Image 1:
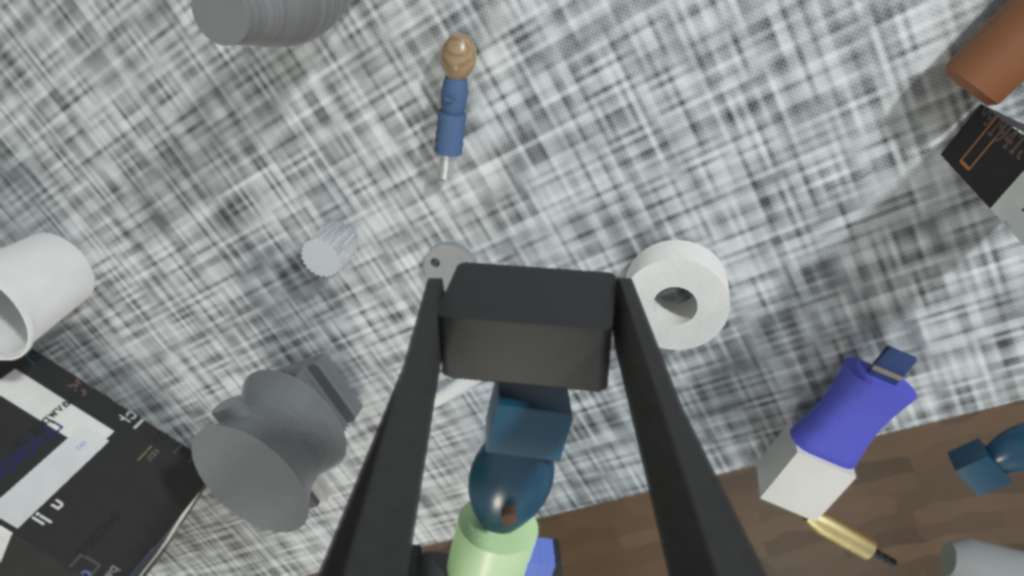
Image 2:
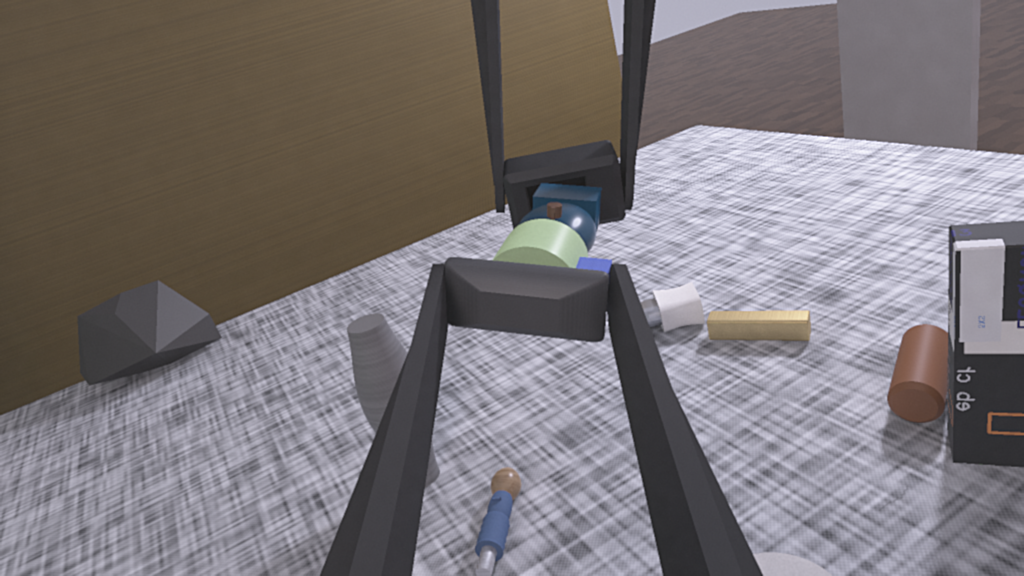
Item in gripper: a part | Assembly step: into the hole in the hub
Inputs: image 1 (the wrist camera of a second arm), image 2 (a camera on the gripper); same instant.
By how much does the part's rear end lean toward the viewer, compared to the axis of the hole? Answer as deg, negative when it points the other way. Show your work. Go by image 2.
Leading end at (570, 203)
50 mm back along its center line: (534, 278)
If it were straight, that would be at (589, 292)
The difference has a component of 20.4 px toward the viewer
At about 4.39 px/mm, that's 20.4 / 4.39 = 4.6 mm
Its rear end leans asin(4.6 / 50) = 5° that way, so its leading end points away from the viewer
Final answer: +5
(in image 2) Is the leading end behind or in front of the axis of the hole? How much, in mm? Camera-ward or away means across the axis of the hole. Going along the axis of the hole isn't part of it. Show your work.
Image 2: leading end at (570, 203), hole at (558, 200)
Image 1: leading end at (534, 394), hole at (520, 360)
Let g be the gap along the axis, d the offset away from image 2's camera, and s the offset to the right in image 2
s ≈ 3.1 mm
In image 2 it looks 1.1 mm out along the axis: 0.36 g + 0.93 d - 0.02 s = 1.1
In image 1 it looks 7.0 mm out along the axis: 0.78 g - 0.61 d + 0.11 s = 7.0
Solving: g = 7.3 mm, d = -1.6 mm
Final answer: In front, 1.6 mm
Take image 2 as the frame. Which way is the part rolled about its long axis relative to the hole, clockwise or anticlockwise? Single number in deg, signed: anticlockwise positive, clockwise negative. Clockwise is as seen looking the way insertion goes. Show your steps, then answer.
Across its leading end, its midline runs from (543, 201) to (599, 205)
Matched to the hole, that would run from (543, 206) to (598, 200)
So it's rolled about 11° clockwise
Final answer: -11
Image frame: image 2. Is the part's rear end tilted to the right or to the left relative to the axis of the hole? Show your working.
Leading end at (570, 203)
50 mm back along its center line: (534, 278)
If it were straight, that would be at (589, 292)
The difference has a component of 51.1 px to the left
At about 4.98 px/mm, that's 51.1 / 4.98 = 10.3 mm
Its rear end leans asin(10.3 / 50) = 12° that way, so its leading end points to the right
Final answer: Left
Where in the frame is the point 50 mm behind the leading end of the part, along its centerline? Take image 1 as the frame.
(488, 558)
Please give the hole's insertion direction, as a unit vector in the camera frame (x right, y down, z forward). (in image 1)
[-0.02, -0.84, -0.54]
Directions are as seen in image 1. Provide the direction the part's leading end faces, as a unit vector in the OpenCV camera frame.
[0.20, -0.85, -0.48]
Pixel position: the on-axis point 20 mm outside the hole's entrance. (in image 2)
(563, 229)
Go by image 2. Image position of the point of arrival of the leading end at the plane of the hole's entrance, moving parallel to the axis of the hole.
(568, 193)
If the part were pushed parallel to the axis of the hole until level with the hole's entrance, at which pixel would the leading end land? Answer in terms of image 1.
(534, 366)
